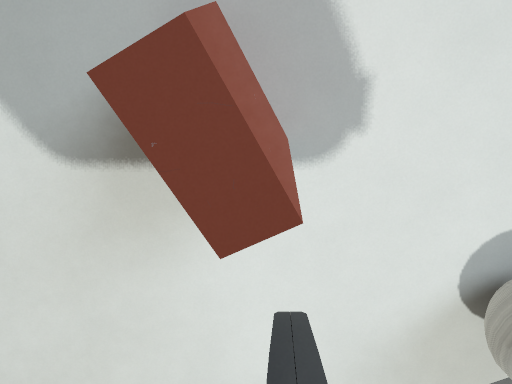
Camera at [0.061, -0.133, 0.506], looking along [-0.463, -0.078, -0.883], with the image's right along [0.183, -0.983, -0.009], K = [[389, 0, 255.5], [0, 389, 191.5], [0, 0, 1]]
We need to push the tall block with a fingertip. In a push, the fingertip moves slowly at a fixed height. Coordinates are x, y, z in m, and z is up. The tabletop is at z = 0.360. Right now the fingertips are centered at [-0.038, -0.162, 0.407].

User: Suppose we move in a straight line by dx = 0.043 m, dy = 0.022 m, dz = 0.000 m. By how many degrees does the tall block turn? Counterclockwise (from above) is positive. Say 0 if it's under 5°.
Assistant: 0

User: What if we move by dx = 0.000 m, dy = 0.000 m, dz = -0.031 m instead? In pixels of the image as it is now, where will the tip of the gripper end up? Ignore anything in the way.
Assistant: [284, 263]

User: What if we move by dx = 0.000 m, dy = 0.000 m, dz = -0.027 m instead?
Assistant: [285, 268]

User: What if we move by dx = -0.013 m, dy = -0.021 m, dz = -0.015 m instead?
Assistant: [330, 319]

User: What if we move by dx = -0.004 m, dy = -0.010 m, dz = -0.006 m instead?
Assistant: [312, 318]

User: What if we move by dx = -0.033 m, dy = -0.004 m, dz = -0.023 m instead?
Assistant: [277, 334]

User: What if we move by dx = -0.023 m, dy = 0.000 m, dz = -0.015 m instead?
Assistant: [274, 332]

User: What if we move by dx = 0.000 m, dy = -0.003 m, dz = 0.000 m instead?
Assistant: [297, 320]
